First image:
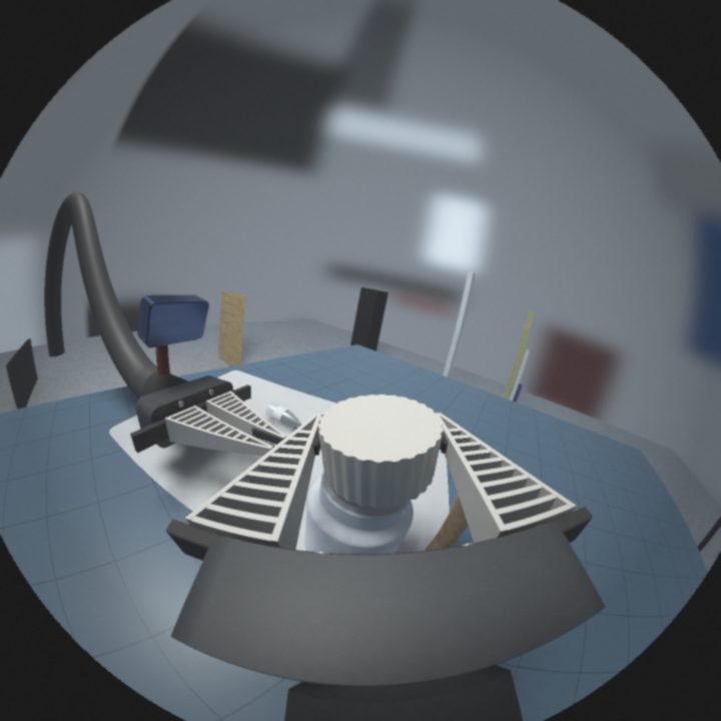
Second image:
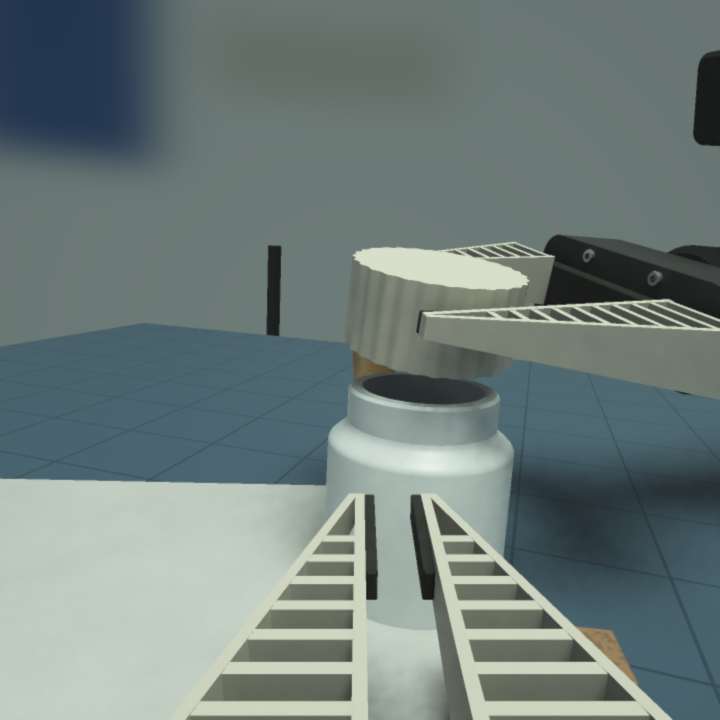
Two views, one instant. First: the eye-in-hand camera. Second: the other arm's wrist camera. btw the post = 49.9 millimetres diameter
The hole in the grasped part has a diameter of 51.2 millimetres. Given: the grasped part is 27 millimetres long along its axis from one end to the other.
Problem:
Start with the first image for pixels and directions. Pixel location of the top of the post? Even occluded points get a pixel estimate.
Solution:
(368,481)
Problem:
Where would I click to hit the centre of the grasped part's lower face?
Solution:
(379,466)
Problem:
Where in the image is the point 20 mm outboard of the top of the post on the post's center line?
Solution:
(376,454)
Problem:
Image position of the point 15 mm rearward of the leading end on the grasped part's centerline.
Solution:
(380,442)
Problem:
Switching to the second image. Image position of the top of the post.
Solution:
(423,387)
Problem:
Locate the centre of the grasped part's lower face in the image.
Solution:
(426,345)
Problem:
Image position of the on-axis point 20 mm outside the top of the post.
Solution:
(427,328)
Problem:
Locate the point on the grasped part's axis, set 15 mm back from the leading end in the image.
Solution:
(434,302)
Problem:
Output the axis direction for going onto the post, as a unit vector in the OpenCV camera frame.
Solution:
[-0.05, 0.98, 0.19]
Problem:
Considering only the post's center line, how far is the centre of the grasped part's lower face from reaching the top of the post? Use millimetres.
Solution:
13.6 mm
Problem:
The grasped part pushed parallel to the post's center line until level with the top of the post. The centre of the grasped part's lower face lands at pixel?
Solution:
(423,385)
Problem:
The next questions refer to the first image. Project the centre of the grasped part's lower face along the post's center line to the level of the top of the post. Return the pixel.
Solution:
(373,484)
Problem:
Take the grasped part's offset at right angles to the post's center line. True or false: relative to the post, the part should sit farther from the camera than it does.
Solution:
True
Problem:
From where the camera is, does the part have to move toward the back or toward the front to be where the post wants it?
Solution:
back
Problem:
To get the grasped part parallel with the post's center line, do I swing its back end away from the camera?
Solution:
yes
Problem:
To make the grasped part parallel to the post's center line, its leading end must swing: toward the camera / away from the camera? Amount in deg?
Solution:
3° toward
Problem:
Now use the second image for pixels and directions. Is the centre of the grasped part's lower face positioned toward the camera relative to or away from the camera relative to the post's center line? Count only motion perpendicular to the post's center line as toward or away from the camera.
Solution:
away
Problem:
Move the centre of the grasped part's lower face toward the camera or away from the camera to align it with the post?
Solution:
toward
